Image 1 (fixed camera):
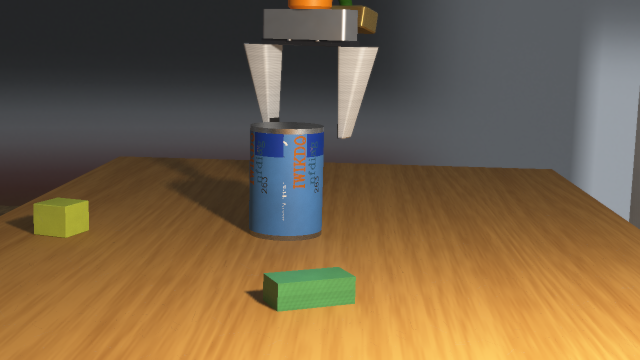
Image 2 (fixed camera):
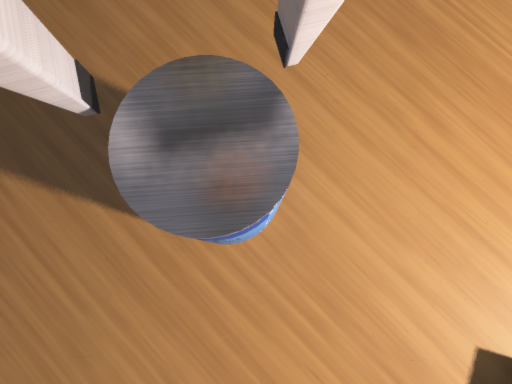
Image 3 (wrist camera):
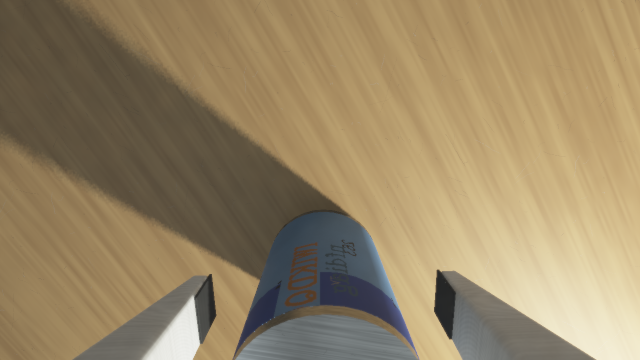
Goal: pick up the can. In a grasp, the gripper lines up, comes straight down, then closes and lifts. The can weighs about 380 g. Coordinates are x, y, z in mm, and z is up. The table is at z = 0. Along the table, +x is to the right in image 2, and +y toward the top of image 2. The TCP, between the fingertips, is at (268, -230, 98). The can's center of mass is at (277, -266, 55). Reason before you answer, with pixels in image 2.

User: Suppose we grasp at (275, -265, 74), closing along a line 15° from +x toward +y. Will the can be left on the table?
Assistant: Open fingertips: (129, 185) and (291, 143)
Their height above the table: 74 mm
Way in: clear.
The fingers overlap it by 36 mm from their tips.
Width at the pads: 73 mm
Once gripped, the pads press on it head-on.
Weight: about 380 g
Center of mass: (218, 174), 1 mm horizontally from the middle of where it's gripped
The pads can hold that.
Answer: No
